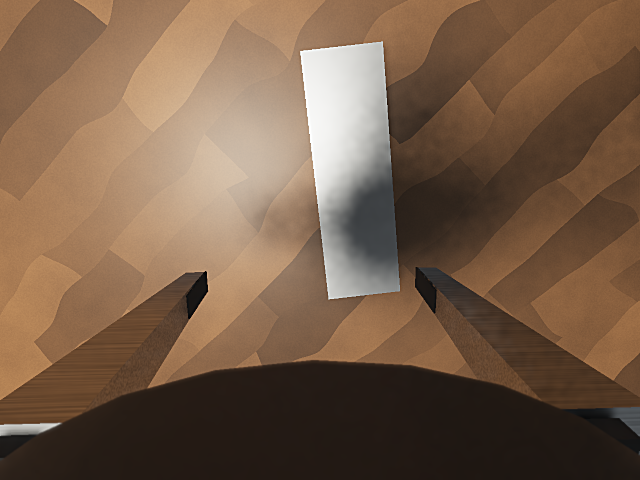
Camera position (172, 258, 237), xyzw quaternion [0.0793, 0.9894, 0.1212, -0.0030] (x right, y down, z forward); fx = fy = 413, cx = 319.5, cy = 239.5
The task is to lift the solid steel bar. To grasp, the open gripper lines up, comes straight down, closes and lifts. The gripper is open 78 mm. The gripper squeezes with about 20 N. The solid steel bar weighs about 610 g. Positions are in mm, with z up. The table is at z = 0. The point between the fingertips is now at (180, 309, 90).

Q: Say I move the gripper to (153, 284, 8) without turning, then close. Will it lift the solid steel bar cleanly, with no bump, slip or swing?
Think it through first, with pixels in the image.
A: Open fingertips: (281, 181) and (421, 179)
Their height above the table: 8 mm
Way in: clear.
The fingers overlap it by 7 mm from their tips.
Width at the pads: 41 mm
Once gripped, the pads press on it about 5° from head-on.
Weight: about 610 g
Center of mass: (352, 178), 1 mm horizontally from the middle of where it's gripped
The pads can hold that.
Answer: Yes

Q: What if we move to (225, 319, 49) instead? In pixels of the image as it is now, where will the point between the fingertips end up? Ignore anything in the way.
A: (220, 285)

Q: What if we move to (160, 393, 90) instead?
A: (388, 457)

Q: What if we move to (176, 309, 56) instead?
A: (319, 253)

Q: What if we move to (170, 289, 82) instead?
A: (326, 219)
